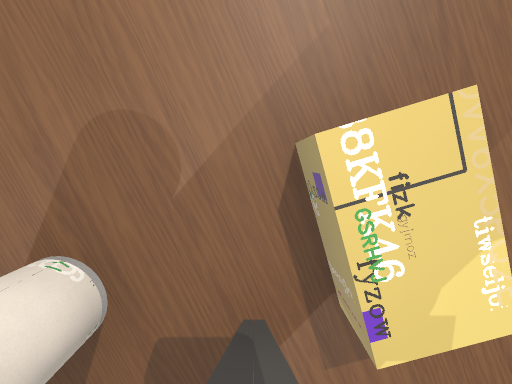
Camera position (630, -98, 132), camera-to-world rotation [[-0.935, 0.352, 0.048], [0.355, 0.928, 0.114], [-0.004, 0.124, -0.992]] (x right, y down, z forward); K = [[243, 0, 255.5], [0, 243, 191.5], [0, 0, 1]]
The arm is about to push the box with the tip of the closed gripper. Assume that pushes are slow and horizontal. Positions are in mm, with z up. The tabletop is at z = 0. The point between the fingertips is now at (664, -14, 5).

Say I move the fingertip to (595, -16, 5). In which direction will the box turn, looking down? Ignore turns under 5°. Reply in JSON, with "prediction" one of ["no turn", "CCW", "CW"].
{"prediction": "CCW"}

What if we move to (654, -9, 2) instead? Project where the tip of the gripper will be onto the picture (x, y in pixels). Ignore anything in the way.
(272, 322)

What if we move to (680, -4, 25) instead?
(229, 378)
